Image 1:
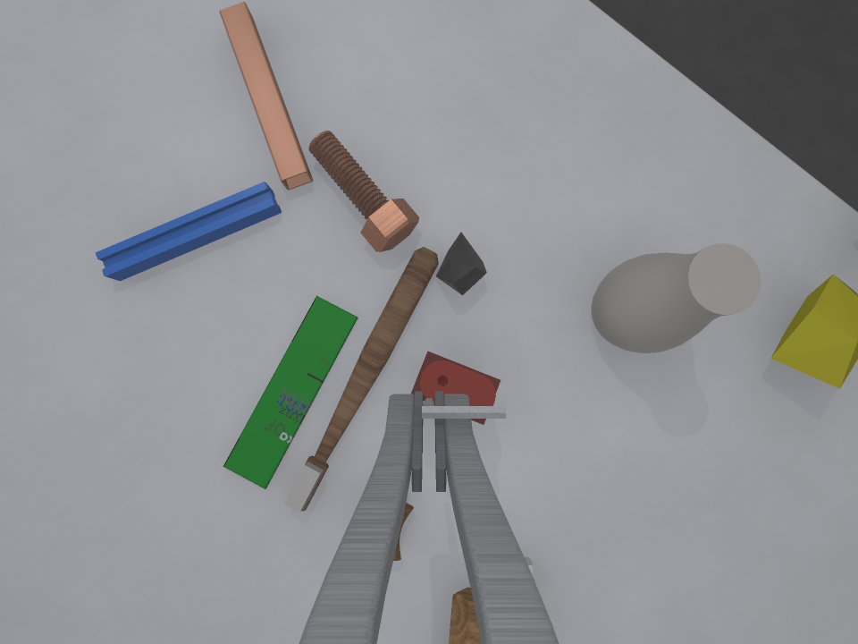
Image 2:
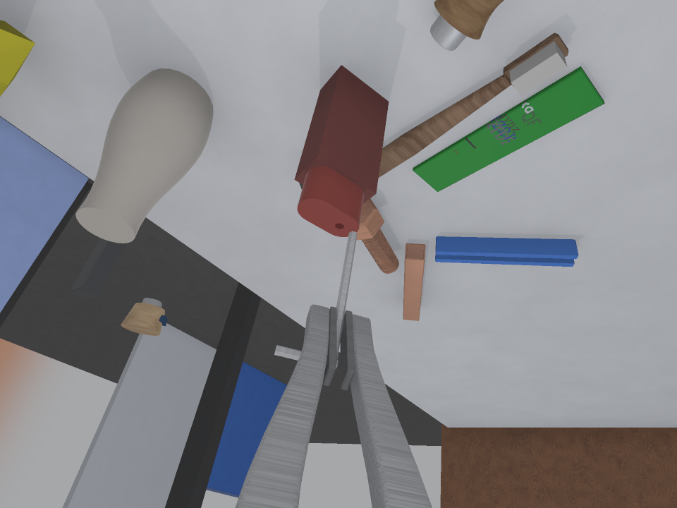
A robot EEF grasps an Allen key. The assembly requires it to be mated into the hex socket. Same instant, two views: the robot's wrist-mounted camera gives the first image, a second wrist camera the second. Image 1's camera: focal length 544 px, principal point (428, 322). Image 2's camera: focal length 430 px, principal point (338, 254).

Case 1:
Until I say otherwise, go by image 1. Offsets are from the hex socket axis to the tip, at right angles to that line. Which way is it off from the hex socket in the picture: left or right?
Left
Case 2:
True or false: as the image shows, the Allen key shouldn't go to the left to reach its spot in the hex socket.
True
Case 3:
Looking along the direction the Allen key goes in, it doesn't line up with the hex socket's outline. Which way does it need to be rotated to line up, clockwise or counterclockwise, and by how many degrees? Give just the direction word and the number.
clockwise 21.7
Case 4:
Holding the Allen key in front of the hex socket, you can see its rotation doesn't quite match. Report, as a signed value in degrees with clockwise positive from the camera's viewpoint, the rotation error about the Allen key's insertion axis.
-21.7 degrees
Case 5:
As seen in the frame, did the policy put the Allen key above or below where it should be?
Below
